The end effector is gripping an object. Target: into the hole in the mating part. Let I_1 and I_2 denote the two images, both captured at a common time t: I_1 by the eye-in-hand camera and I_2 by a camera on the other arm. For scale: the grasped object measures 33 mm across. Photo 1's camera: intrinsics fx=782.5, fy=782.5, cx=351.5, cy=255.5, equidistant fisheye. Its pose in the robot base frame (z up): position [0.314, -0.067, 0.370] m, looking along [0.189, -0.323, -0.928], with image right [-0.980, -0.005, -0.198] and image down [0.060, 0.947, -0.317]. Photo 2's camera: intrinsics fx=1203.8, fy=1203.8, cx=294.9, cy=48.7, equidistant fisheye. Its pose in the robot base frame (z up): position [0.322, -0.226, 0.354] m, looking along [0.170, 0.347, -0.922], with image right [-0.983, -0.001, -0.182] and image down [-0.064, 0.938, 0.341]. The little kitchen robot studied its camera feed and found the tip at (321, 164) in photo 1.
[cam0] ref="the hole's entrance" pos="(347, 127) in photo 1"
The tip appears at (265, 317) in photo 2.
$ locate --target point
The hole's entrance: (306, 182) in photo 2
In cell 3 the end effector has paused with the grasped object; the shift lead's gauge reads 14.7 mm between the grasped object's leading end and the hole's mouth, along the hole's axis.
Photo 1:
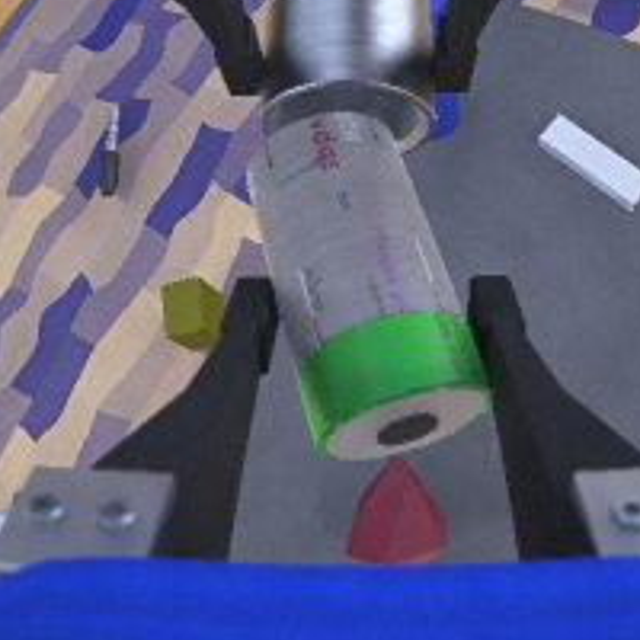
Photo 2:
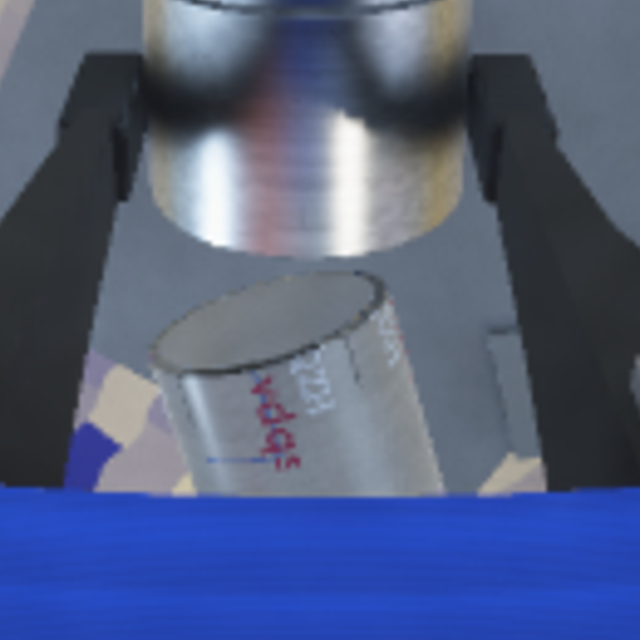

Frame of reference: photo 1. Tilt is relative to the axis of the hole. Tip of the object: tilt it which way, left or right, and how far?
15° to the right
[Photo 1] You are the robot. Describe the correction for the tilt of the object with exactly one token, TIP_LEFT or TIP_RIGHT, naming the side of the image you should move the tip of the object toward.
TIP_RIGHT
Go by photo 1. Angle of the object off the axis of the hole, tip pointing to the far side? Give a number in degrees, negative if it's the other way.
14
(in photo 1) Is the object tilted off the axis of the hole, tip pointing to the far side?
yes
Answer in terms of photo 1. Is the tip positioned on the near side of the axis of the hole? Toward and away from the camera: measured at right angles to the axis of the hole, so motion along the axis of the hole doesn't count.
yes
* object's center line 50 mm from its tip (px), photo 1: (389, 372)
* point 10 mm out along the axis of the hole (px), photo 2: (306, 246)
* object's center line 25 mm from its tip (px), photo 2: (316, 478)
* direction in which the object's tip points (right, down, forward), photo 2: [-0.27, -0.95, -0.12]
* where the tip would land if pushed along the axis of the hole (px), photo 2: (264, 220)
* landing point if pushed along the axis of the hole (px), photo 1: (322, 105)
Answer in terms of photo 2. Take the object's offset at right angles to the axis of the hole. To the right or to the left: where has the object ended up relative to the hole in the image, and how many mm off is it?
To the left, 5.5 mm
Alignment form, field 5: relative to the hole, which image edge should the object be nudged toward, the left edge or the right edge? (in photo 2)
Right edge
